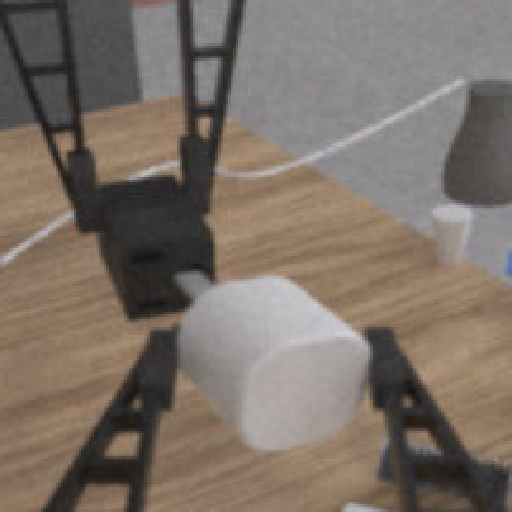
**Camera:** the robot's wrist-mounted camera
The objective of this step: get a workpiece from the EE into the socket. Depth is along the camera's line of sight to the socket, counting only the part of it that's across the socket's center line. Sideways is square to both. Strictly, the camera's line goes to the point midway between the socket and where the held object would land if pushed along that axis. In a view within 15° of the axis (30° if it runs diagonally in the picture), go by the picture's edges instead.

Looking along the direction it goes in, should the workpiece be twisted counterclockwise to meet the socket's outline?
Yes.
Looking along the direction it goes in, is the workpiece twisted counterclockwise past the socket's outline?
No.
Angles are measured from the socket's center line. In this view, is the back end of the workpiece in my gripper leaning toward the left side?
No
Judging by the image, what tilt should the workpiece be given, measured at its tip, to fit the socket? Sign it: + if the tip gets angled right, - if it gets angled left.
10°
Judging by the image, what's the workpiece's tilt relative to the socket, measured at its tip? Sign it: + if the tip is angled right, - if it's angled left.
-10°
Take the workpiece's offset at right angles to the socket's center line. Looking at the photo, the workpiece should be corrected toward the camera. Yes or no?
Yes
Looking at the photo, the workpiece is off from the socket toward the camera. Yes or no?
No
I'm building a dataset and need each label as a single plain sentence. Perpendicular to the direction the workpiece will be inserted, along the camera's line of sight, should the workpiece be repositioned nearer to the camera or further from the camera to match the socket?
It should be repositioned nearer to the camera.
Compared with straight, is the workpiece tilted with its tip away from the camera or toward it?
It's tilted with its tip toward the camera.
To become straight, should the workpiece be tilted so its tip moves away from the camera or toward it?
It should be tilted so its tip moves away from the camera.
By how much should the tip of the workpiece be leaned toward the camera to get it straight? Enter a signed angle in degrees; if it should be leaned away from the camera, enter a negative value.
-4°
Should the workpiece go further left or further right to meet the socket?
left
